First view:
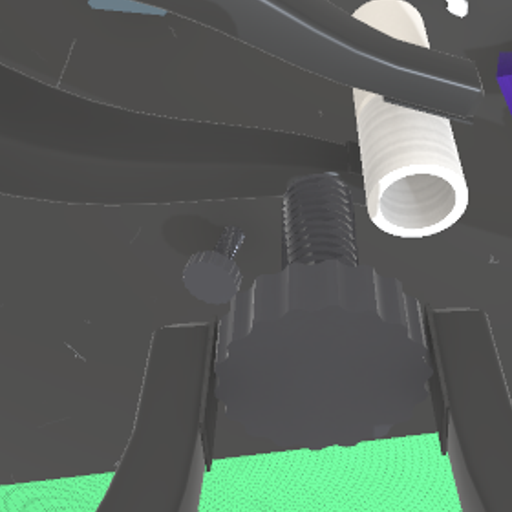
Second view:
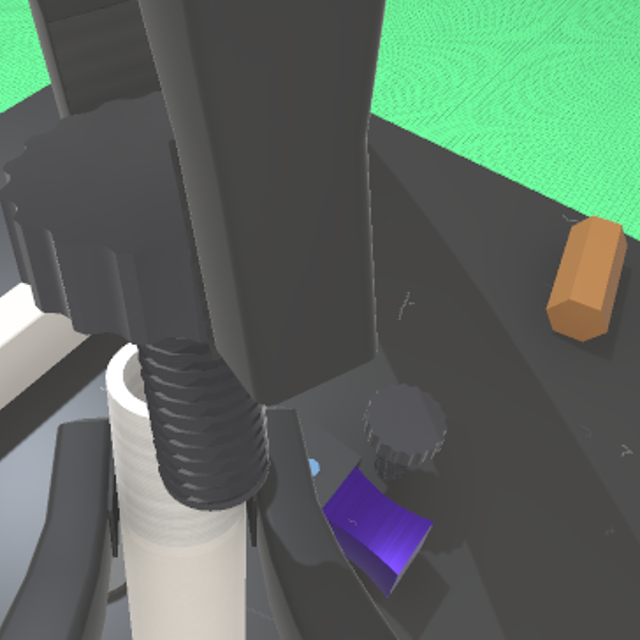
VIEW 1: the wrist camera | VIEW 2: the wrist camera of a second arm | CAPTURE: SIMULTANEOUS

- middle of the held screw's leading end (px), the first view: (317, 199)
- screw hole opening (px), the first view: (417, 202)
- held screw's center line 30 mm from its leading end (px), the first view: (322, 338)
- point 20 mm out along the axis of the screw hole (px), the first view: (435, 294)
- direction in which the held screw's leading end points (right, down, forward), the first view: [-0.07, -0.53, 0.84]
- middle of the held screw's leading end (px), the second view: (215, 467)
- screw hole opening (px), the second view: (176, 371)
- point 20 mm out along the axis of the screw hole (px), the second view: (169, 232)
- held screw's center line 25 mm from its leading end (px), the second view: (191, 277)
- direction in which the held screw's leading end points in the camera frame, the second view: [0.08, 0.85, 0.52]
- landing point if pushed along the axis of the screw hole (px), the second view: (215, 471)
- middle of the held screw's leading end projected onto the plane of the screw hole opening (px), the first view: (317, 197)
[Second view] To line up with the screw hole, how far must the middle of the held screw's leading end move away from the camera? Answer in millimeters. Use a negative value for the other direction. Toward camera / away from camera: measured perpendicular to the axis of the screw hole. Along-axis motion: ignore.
17.0
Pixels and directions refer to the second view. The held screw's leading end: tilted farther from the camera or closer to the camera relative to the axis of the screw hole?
farther
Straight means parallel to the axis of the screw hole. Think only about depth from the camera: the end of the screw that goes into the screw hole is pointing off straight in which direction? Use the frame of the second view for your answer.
Away from the camera
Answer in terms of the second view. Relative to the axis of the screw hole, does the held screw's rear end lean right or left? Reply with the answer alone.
left
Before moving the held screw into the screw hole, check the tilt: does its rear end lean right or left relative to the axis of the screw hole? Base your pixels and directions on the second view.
left
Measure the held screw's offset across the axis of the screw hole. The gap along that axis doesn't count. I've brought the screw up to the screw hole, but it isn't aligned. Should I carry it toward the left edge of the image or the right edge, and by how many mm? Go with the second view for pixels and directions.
The left edge, 4.0 mm
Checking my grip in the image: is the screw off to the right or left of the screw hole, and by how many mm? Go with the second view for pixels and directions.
Right, 4.0 mm
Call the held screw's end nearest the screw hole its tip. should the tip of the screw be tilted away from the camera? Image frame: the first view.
no
